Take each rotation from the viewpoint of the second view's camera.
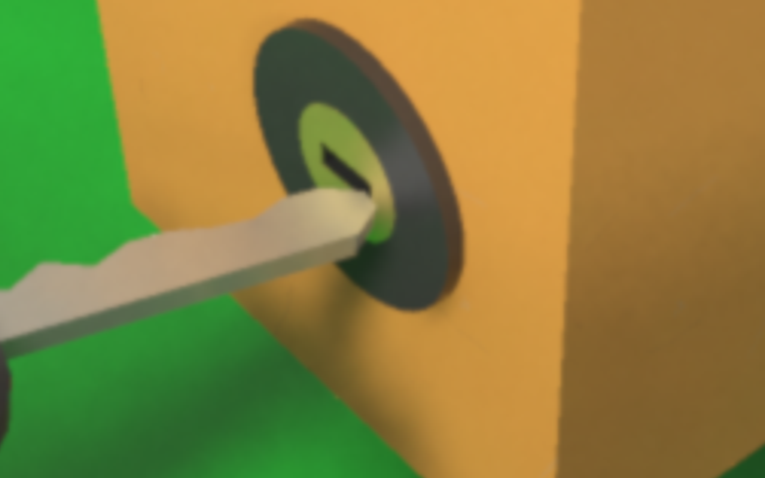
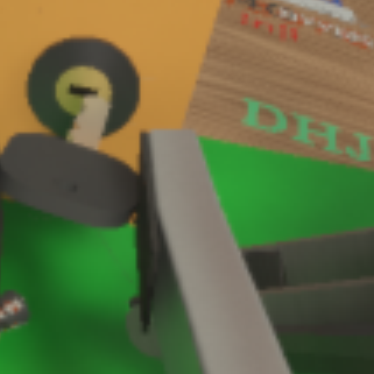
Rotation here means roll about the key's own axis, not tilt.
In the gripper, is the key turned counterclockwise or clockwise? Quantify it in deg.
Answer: 17° clockwise
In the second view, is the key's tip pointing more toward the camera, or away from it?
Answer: Away
